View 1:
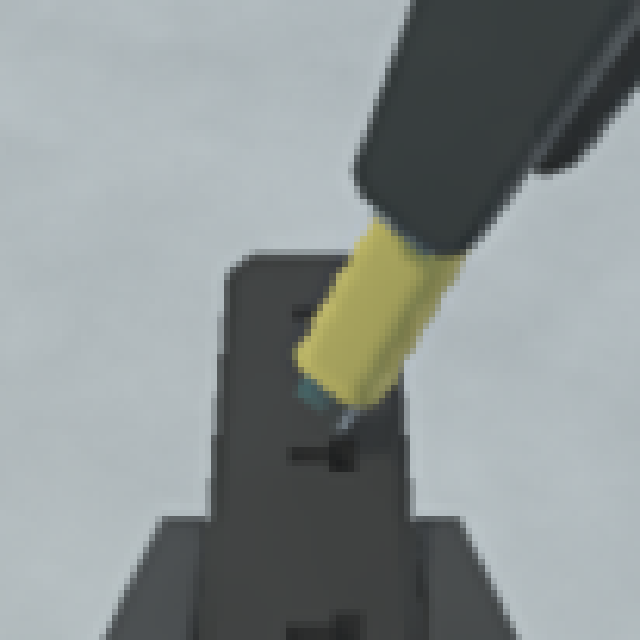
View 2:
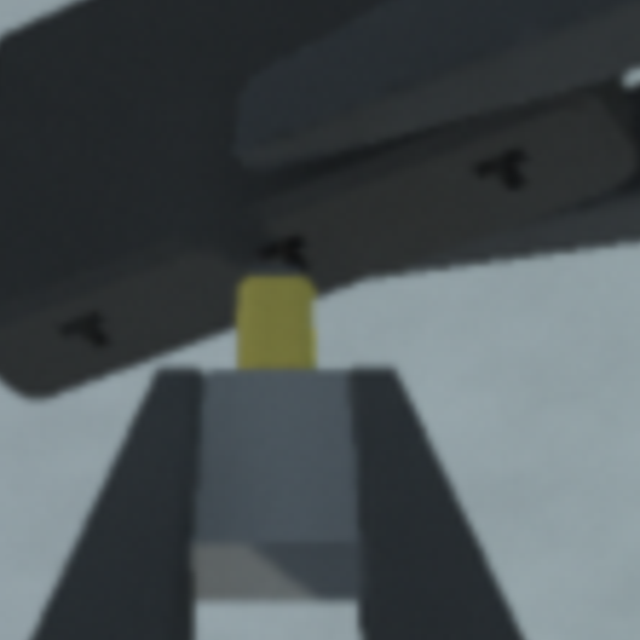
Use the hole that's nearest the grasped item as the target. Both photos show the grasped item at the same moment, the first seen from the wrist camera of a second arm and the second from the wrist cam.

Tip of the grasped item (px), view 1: (323, 407)
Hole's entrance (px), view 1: (323, 454)
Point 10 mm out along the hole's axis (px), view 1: (323, 345)
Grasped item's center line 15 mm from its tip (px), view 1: (398, 276)
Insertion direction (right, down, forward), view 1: [0.00, 0.89, 0.47]
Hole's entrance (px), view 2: (289, 256)
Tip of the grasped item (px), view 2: (276, 288)
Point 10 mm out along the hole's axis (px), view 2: (290, 335)
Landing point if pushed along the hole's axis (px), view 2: (276, 261)
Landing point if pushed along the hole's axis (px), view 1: (323, 444)

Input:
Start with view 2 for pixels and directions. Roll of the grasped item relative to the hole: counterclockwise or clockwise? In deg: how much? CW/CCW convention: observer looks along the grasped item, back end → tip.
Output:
Unclear from this view: somewhere between 41.0° clockwise and 13.0° clockwise. A closer look or another angle would help.

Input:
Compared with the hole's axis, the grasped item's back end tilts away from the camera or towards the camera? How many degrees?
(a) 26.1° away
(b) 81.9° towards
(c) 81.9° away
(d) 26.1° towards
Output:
d

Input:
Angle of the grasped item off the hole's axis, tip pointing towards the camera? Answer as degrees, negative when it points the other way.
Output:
-26.1

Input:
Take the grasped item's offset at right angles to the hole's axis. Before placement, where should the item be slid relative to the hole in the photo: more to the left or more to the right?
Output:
It should be slid more to the right.

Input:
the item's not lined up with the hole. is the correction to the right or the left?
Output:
to the right
